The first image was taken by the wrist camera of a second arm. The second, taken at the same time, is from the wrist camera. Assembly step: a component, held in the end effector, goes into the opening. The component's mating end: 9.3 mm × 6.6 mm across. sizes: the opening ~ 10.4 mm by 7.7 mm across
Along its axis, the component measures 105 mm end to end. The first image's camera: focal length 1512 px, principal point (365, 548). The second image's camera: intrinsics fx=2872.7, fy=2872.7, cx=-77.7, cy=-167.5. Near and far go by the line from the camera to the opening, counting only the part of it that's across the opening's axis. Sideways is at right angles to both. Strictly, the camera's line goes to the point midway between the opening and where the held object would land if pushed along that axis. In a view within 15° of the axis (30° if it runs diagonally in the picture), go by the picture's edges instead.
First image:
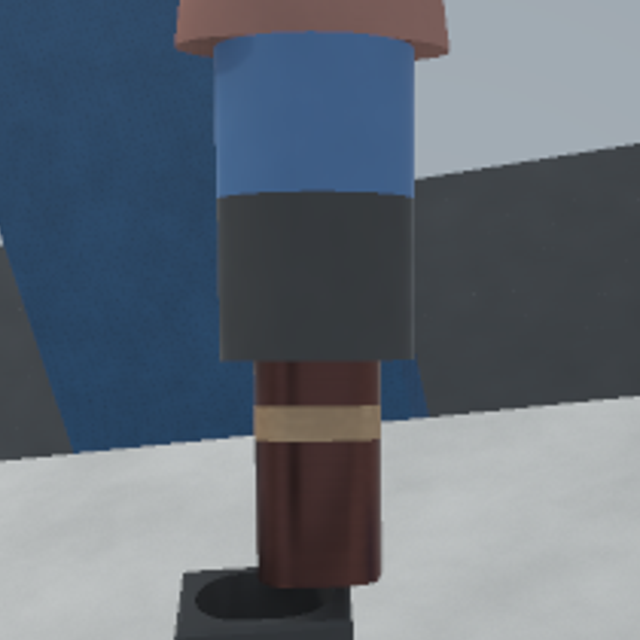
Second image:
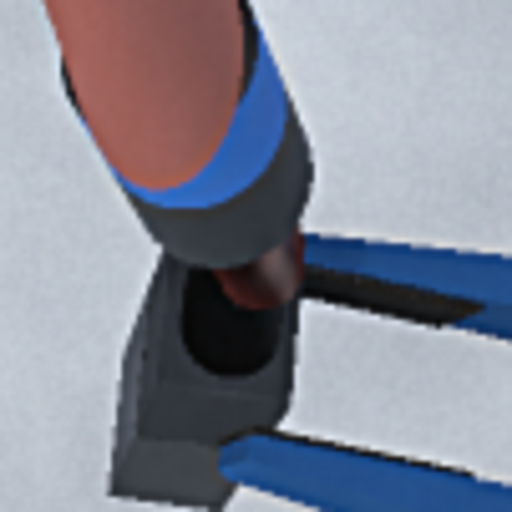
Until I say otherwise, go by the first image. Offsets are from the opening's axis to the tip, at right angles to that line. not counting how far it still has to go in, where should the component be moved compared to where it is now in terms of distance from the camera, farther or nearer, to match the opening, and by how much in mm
farther, 2 mm
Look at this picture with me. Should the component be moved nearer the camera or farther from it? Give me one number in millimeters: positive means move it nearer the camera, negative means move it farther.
-2 mm
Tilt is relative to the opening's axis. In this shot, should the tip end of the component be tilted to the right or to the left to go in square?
It should be tilted to the right.
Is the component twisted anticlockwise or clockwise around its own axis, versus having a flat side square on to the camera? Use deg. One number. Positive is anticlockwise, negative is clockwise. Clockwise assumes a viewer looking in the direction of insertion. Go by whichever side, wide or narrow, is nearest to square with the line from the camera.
8
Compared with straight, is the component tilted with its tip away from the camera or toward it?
It's tilted with its tip toward the camera.
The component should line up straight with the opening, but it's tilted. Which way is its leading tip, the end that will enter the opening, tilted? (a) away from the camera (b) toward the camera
b
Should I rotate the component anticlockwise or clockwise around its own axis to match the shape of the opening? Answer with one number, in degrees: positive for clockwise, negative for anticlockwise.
8
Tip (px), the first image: (319, 580)
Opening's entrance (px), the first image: (264, 594)
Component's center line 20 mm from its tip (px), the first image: (316, 306)
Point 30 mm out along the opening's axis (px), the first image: (229, 196)
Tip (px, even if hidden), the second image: (261, 253)
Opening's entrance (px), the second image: (232, 310)
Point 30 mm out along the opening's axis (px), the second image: (288, 198)
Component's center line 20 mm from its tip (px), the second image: (211, 153)
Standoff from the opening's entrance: 2 mm
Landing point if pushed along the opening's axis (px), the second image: (258, 259)
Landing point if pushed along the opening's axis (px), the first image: (321, 601)
